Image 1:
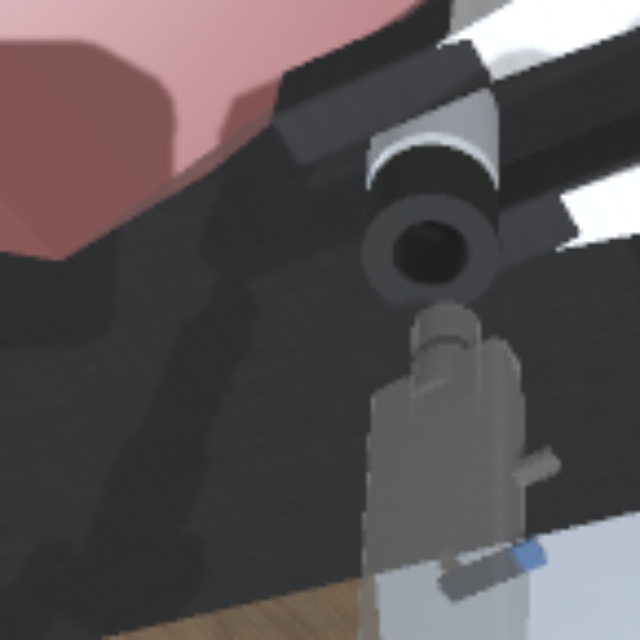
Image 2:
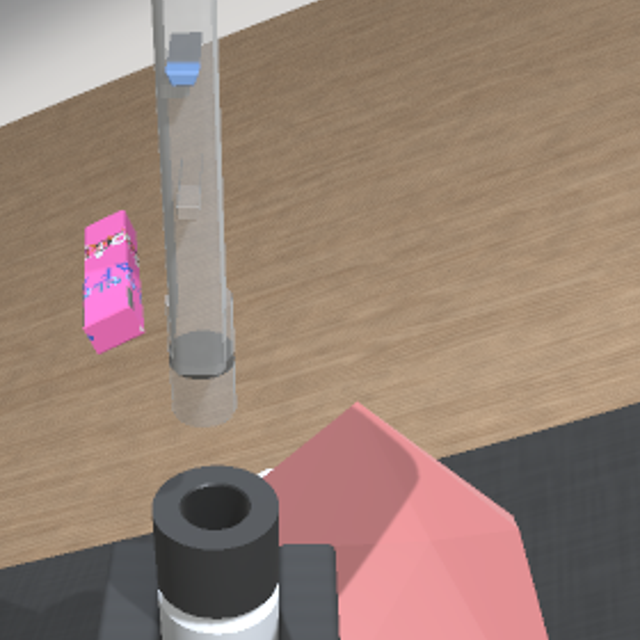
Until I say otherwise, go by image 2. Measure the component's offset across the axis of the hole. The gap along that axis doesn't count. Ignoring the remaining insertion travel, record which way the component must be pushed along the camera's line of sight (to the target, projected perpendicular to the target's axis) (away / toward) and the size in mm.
Away, 1.2 mm
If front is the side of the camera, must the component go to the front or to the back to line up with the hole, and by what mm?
To the back, 1.2 mm.
